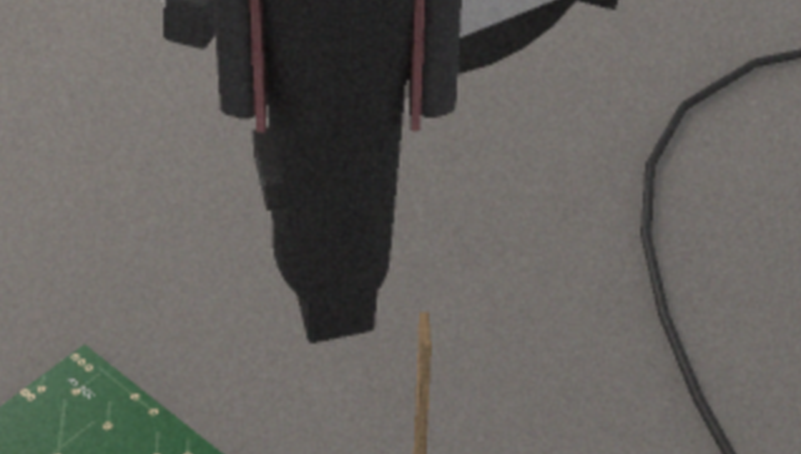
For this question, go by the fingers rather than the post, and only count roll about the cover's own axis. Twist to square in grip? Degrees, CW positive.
+13°

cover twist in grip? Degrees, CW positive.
-13°

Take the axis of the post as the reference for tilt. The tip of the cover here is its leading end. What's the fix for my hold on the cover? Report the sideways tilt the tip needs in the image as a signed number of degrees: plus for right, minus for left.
2°

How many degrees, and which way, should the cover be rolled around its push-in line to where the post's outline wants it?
13° clockwise.

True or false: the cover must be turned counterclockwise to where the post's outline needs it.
False

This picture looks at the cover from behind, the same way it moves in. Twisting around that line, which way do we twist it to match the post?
Clockwise.

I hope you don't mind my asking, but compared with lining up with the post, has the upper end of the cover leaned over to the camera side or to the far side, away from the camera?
Camera side

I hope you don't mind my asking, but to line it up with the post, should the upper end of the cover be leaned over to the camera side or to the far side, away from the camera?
Far side

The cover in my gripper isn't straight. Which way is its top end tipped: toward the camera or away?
Toward the camera.

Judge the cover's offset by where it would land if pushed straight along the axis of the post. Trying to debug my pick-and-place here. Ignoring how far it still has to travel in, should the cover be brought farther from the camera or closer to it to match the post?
Closer

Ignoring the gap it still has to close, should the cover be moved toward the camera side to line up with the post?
Yes

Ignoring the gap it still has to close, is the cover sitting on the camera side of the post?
No

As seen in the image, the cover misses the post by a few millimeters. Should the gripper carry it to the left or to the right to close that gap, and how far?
To the right, 11.3 mm

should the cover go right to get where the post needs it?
yes
